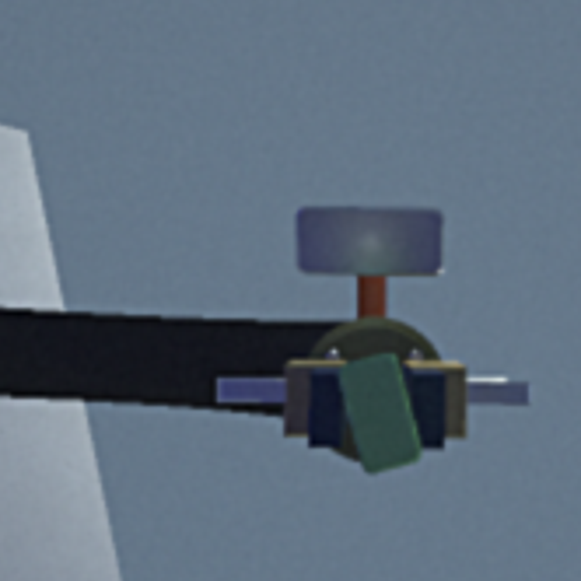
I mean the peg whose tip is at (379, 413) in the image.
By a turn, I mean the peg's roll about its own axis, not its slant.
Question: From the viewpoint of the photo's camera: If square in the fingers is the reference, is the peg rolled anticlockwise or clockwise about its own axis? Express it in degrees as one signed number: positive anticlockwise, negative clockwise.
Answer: 16

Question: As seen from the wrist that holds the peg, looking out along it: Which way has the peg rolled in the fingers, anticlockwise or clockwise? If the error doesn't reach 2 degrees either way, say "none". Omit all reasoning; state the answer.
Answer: clockwise
